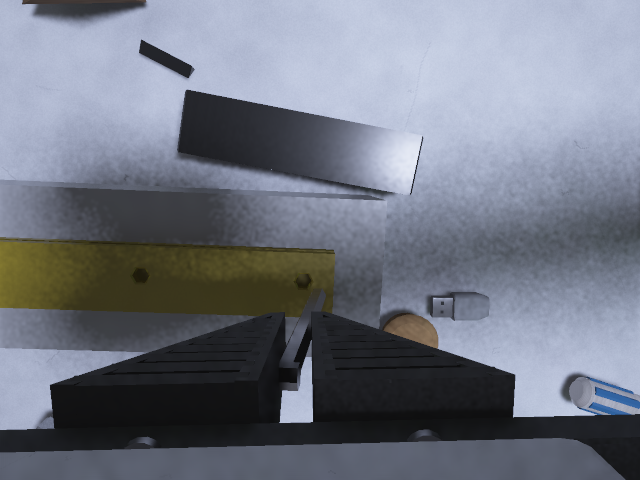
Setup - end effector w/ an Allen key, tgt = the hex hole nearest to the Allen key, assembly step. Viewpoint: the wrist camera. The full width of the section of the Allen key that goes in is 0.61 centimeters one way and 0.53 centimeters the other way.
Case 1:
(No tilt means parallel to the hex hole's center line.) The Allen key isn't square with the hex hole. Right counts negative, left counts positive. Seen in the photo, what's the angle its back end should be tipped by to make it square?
-8°

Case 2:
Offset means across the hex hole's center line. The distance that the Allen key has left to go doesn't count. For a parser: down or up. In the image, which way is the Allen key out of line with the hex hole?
down

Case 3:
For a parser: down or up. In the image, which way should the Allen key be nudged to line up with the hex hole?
up

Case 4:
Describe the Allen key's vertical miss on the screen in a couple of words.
Too far down

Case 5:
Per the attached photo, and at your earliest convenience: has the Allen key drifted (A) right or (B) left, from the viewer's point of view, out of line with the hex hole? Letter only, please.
A

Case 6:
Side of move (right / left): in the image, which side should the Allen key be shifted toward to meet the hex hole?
Left
